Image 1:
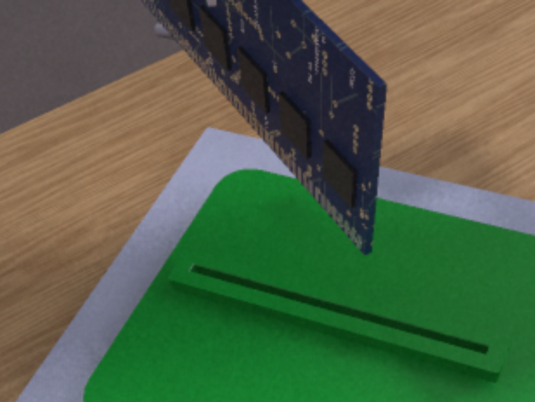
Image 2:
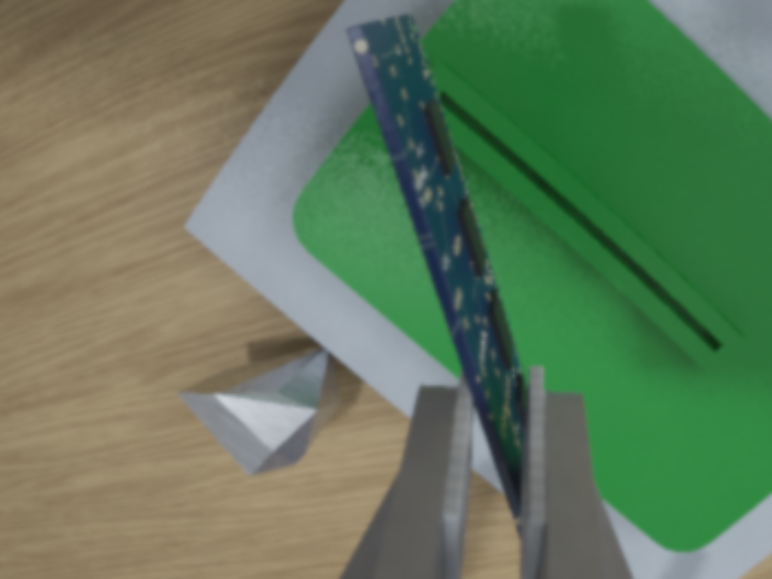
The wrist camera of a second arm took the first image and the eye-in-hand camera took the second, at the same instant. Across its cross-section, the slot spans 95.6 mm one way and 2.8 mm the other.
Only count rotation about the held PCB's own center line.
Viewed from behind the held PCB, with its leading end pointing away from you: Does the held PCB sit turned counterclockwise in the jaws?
Yes
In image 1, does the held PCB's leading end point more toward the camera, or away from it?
Away
